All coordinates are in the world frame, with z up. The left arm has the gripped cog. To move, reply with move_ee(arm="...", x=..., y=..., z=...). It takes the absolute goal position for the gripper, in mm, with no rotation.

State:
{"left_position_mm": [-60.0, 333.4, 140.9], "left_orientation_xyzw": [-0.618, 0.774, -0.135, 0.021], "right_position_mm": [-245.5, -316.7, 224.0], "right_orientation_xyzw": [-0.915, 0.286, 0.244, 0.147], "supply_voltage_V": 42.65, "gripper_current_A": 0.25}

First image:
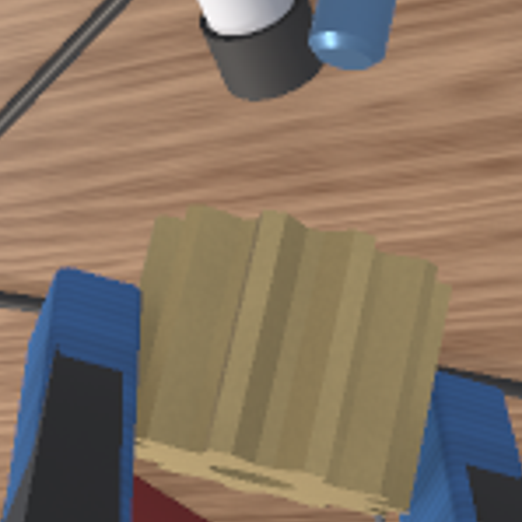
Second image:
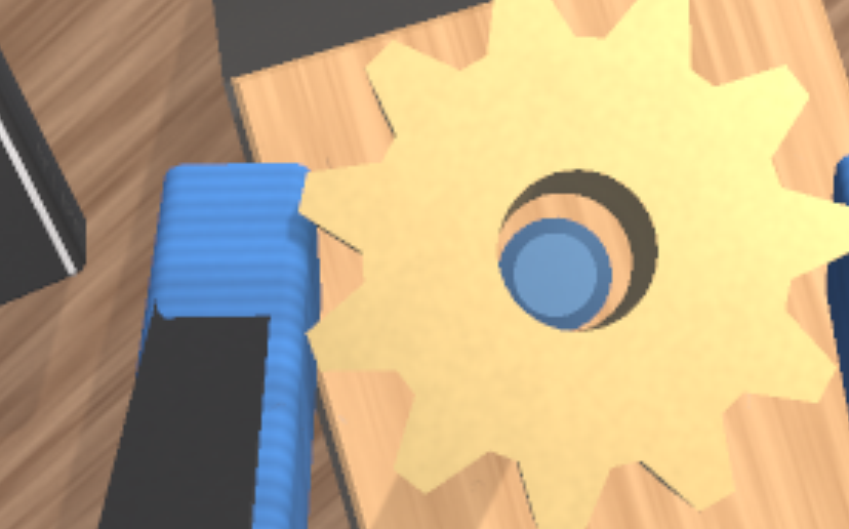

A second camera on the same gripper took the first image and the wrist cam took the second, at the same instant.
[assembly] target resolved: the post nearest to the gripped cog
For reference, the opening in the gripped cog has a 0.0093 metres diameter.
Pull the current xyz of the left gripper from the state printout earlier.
[-60.0, 333.4, 140.9]

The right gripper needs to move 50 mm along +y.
move_ee(arm="right", x=-245.5, y=-266.7, z=224.0)
